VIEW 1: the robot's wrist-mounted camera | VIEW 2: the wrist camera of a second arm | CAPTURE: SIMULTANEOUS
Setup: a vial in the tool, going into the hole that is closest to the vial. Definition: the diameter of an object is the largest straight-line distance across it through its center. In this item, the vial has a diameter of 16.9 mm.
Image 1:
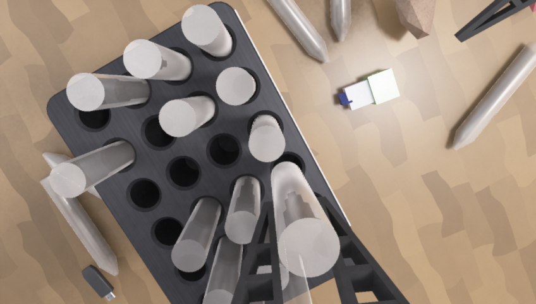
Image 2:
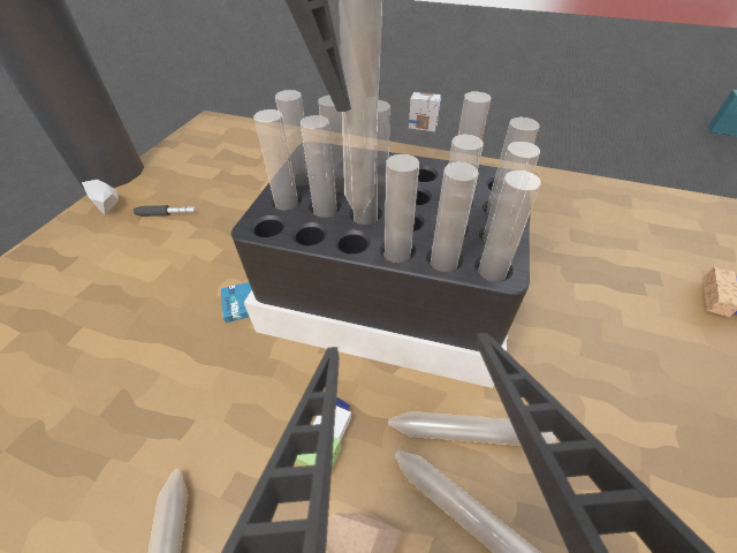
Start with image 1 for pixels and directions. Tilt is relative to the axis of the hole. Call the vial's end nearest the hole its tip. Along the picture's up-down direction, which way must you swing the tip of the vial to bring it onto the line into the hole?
Upward
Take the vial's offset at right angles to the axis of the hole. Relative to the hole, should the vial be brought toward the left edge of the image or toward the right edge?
It should be brought toward the right edge.
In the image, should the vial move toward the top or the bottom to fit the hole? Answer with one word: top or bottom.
bottom
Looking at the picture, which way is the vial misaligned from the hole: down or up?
Up
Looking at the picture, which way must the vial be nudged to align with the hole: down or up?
Down
